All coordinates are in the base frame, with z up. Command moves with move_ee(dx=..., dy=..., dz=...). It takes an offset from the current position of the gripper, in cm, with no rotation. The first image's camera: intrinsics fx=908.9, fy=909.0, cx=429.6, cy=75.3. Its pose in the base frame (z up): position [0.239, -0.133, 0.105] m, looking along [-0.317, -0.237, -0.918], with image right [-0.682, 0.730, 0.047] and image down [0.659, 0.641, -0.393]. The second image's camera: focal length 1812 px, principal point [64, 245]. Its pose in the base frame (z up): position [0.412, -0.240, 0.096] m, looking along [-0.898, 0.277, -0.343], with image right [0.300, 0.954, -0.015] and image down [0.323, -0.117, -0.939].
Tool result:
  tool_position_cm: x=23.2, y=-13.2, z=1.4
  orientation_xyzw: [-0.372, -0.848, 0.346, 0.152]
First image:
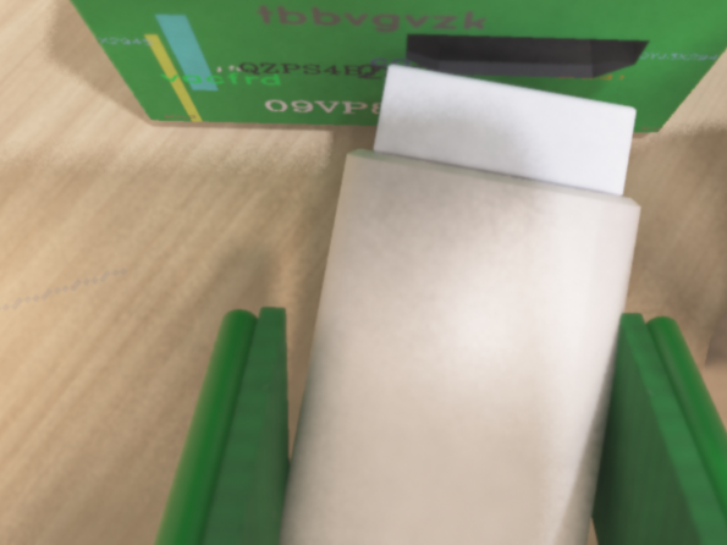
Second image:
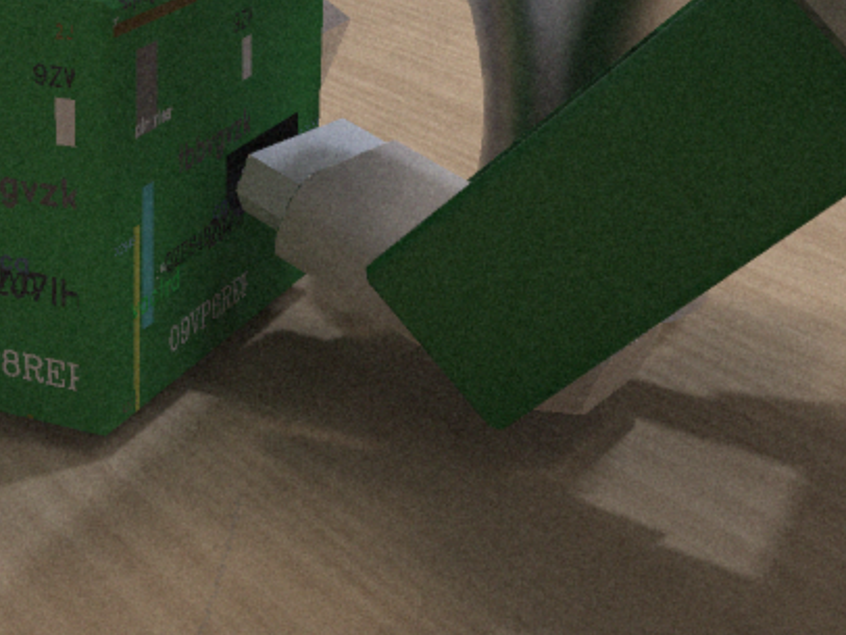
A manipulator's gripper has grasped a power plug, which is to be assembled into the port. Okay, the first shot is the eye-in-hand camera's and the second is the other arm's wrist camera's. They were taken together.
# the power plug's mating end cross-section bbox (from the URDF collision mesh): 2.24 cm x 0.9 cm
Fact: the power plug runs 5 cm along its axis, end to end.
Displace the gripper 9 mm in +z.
move_ee(dx=0.0, dy=0.0, dz=0.9)
